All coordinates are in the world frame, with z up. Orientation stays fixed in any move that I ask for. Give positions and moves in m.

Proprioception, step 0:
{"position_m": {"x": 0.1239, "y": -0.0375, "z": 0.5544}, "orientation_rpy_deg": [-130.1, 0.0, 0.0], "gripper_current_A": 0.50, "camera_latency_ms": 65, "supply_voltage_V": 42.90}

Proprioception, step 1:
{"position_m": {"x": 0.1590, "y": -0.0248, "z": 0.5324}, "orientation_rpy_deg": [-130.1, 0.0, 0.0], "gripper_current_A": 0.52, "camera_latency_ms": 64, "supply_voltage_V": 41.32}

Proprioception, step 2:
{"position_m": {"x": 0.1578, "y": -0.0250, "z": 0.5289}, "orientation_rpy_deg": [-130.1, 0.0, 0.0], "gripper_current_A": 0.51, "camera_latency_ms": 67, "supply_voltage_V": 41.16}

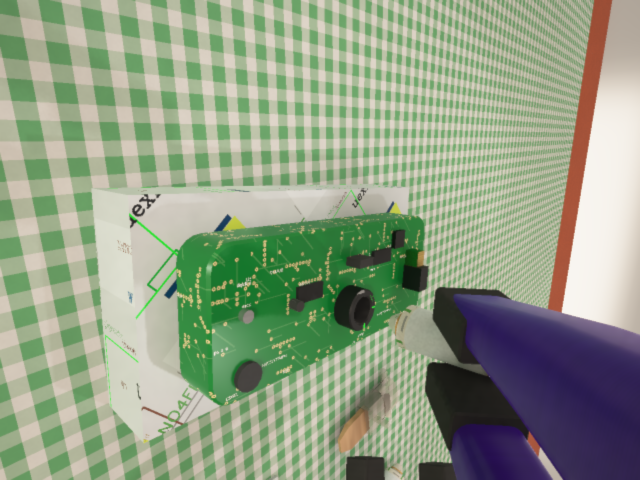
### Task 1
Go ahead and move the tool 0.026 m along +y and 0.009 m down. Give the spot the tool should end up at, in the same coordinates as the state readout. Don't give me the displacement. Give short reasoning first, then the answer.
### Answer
Now at {"x": 0.1578, "y": -0.0250, "z": 0.5289}
Move by {"x": 0.0000, "y": 0.0260, "z": -0.0090}
x: 0.1578 + 0.0000 = 0.1578
y: -0.0250 + 0.0260 = 0.0010
z: 0.5289 - 0.0090 = 0.5199
=> {"x": 0.1578, "y": 0.0010, "z": 0.5199}
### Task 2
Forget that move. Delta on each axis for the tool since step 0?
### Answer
{"x": 0.0339, "y": 0.0125, "z": -0.0255}
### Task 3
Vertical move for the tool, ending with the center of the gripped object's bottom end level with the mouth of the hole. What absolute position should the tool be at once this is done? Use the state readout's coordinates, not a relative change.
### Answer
{"x": 0.1578, "y": -0.0250, "z": 0.5183}
